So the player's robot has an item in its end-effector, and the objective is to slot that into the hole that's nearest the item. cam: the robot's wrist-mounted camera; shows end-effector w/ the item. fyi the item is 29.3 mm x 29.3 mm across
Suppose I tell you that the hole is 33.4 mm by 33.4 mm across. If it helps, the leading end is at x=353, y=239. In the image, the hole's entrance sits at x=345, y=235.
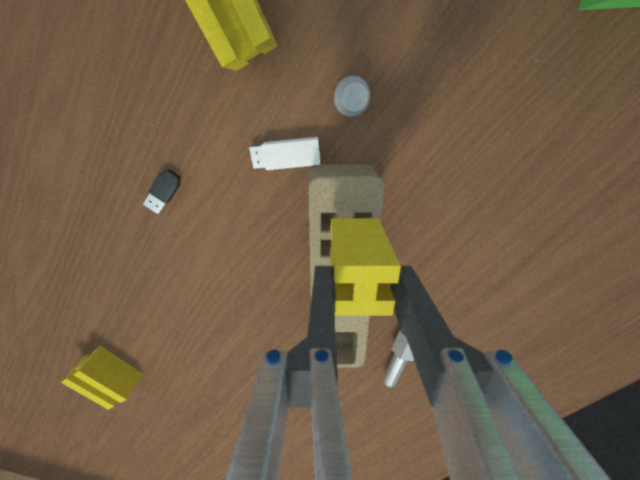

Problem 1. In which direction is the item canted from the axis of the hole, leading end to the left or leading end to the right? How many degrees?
0.0°

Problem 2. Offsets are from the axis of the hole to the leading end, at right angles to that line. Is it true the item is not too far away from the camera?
Yes

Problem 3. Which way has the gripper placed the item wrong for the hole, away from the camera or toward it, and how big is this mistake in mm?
Toward the camera, 2.5 mm.

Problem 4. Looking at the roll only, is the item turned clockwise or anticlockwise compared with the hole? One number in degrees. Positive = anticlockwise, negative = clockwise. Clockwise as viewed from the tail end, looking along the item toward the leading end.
0.0

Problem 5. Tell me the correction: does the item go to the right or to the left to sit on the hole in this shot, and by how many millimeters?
To the left, 4.6 millimeters

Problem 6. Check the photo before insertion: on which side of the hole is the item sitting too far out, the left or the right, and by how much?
The right, 4.6 mm

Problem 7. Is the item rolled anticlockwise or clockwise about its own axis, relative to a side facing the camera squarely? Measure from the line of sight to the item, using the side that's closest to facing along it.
clockwise
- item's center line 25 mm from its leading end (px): x=358, y=260
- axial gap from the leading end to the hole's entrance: 11.6 mm
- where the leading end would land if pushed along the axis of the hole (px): x=351, y=231
